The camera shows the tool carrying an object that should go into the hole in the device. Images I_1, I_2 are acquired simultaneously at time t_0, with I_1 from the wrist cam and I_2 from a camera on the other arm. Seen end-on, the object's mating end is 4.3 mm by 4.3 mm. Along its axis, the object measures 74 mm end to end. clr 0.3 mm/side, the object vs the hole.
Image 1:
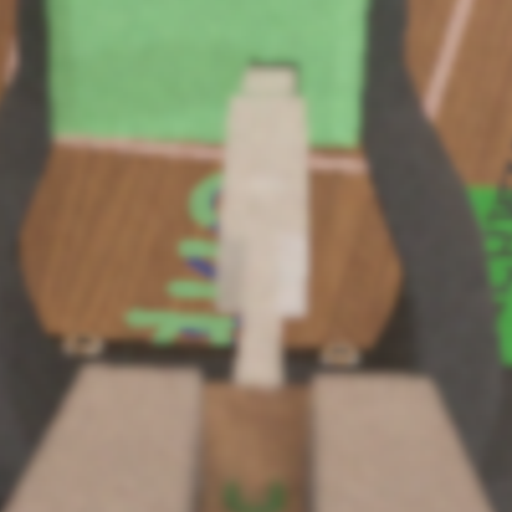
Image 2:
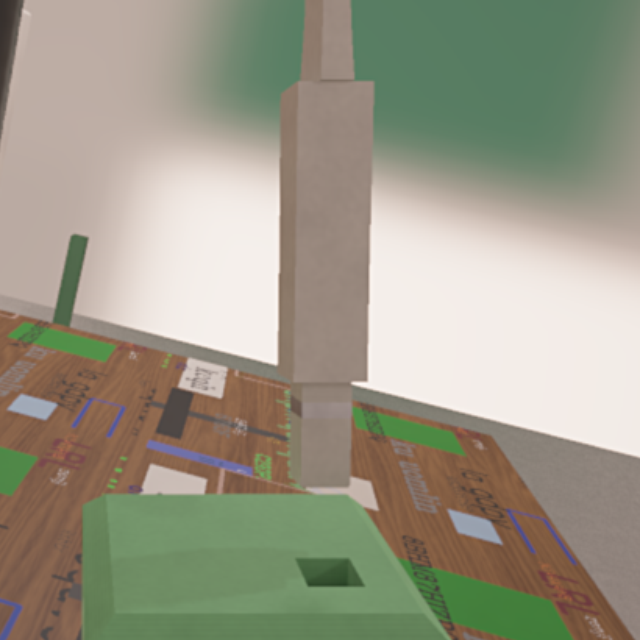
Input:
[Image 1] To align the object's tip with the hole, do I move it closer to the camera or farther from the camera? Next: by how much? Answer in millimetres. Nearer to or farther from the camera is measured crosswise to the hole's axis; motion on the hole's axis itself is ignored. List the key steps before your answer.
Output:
Image 1: tip at (268, 90), hole at (272, 82)
Image 2: tip at (318, 481), hole at (329, 571)
Let g be the gap along the axis, d the offset away from image 1's camera, and s the offset to the right in image 1
s ≈ -0.4 mm
In image 1 it looks 0.7 mm out along the axis: 0.55 g + 0.83 d = 0.7
In image 2 it looks 7.7 mm out along the axis: 0.88 g - 0.46 d + 0.14 s = 7.7
Solving: g = 6.9 mm, d = -3.7 mm
=> farther, 3.7 mm
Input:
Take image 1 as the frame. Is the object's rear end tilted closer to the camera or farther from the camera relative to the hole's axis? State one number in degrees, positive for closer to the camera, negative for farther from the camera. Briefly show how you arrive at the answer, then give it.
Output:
If it were straight, the object would be seen about 34° from end-on
It's seen about 23° from end-on
Its rear end leans 34 - 23 = 11° closer to the camera, so its tip points farther from the camera
=> 11
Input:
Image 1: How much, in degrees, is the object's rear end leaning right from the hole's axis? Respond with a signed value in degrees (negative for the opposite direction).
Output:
0
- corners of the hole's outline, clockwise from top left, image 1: (247, 59), (299, 61), (297, 104), (246, 102)
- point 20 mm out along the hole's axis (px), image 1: (269, 207)
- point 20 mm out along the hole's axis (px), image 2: (344, 354)
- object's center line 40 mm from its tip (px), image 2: (326, 30)
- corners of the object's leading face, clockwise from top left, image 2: (289, 476), (336, 476), (350, 487), (300, 487)
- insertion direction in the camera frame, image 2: [0.00, 0.97, 0.24]
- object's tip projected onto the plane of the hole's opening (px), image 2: (314, 551)
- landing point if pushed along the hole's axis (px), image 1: (269, 50)
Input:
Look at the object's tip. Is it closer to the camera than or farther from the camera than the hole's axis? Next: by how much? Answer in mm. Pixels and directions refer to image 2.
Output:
farther, 3.4 mm
